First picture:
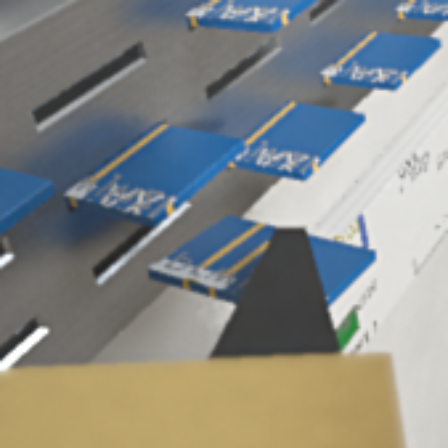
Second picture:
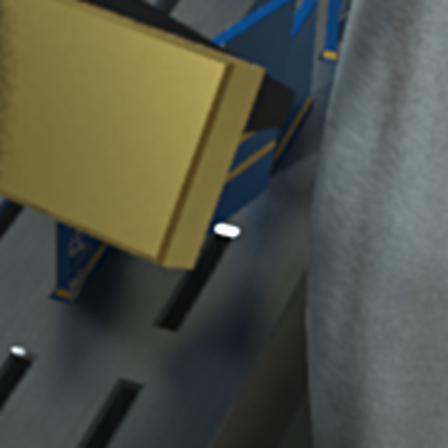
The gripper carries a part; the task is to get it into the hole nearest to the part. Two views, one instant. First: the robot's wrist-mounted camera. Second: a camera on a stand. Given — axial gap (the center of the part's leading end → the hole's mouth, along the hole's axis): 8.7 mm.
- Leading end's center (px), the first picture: (190, 244)
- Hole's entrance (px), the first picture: (144, 234)
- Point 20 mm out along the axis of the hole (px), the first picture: (227, 258)
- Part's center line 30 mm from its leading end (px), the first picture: (335, 283)
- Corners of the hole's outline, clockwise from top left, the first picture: (95, 269), (184, 192), (188, 203), (99, 280)
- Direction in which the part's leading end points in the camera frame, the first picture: [-0.87, -0.15, 0.46]
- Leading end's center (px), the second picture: (216, 221)
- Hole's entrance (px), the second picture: (196, 276)
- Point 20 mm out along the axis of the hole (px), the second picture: (201, 162)
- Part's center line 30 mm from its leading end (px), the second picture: (242, 36)
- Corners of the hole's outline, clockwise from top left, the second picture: (217, 227), (233, 231), (174, 328), (157, 324)
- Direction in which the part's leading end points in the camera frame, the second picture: [-0.05, 0.82, 0.57]
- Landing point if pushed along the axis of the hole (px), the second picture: (214, 270)
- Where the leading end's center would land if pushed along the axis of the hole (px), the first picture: (155, 234)

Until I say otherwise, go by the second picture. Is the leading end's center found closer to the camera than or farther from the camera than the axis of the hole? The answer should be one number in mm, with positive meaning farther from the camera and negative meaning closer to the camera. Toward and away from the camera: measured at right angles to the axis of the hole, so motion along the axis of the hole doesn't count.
1.7

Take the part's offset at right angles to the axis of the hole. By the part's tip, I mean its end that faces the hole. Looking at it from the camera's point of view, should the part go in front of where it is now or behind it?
front

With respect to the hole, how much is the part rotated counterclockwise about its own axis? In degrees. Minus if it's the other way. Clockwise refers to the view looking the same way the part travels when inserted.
-13

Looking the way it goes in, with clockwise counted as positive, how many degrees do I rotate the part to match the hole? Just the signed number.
-13

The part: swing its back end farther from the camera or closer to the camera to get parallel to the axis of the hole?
Closer

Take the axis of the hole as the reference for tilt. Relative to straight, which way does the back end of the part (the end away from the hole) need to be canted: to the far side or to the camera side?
Camera side

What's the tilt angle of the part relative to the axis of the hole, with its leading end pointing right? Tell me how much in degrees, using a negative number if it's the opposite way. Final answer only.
-4
